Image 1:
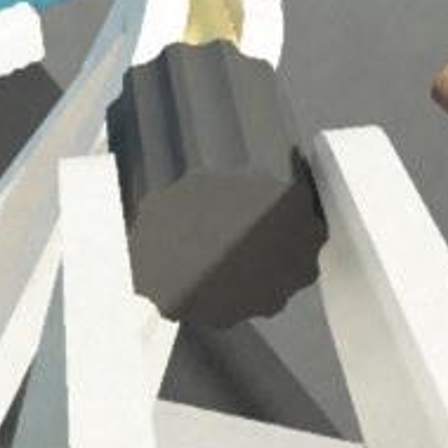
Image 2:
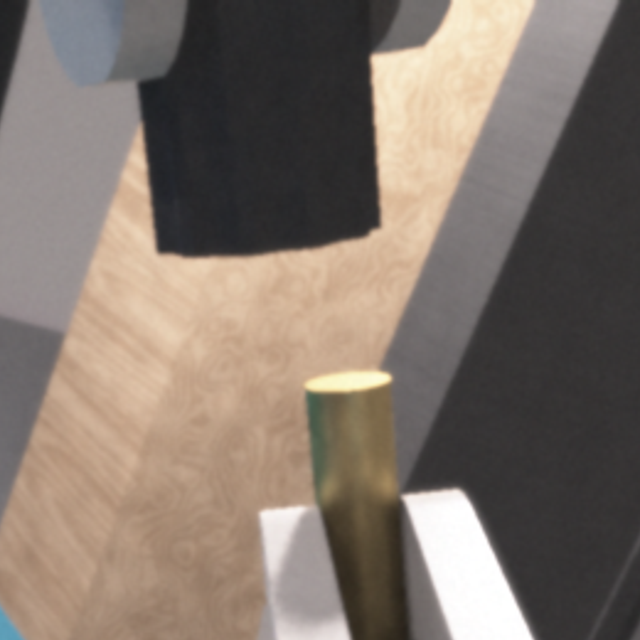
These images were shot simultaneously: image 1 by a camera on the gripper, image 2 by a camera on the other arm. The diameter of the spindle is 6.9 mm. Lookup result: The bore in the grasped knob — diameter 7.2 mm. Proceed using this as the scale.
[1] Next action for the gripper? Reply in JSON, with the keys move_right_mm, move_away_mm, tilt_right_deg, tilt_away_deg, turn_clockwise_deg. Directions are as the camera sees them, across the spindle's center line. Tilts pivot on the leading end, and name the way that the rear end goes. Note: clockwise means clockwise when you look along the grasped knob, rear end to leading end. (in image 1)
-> {"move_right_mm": 2.8, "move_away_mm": 5.0, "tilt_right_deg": 1, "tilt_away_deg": -2, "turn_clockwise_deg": 0}
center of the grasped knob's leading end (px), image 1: (197, 118)
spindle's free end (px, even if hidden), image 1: (220, 97)
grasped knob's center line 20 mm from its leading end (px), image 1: (222, 243)
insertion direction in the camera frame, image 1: [-0.03, -0.55, 0.83]
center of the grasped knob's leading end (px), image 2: (267, 238)
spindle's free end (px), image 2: (347, 381)
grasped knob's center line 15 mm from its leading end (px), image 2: (250, 37)
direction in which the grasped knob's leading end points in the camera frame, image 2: [0.11, 0.93, 0.35]
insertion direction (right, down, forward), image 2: [0.11, 0.94, 0.31]
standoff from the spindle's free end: 11.6 mm
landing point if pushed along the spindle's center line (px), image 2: (281, 382)
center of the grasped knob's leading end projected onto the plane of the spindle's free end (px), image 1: (184, 63)
